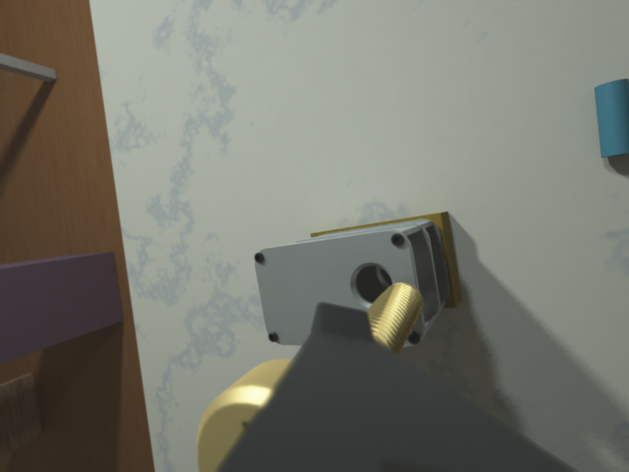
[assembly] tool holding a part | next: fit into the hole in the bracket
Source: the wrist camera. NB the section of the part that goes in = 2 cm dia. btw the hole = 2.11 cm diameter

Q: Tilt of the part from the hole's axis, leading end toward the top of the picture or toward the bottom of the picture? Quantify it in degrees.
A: 1 degree up

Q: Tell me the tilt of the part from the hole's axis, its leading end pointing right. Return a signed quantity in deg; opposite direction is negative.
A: -3

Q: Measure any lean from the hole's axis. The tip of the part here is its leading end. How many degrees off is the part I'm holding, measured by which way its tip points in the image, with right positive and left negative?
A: -3°

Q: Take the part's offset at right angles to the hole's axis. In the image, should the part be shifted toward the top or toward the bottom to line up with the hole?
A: Toward the top

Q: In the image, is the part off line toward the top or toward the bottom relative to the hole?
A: Toward the bottom
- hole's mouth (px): (372, 286)
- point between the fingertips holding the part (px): (319, 400)
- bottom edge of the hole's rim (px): (371, 305)
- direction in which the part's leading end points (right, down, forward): [0.43, -0.13, 0.89]
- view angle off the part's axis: 21 degrees
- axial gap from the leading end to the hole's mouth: 6.9 mm
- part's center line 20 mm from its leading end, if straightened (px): (390, 313)
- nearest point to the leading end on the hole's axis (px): (367, 289)
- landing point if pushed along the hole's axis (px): (407, 298)
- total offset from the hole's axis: 18.9 mm
